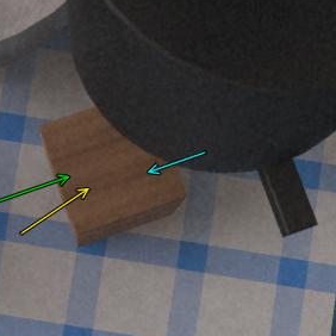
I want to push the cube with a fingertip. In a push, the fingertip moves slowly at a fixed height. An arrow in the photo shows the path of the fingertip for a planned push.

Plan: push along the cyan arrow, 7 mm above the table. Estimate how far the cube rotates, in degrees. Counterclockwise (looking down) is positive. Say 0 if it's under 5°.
0
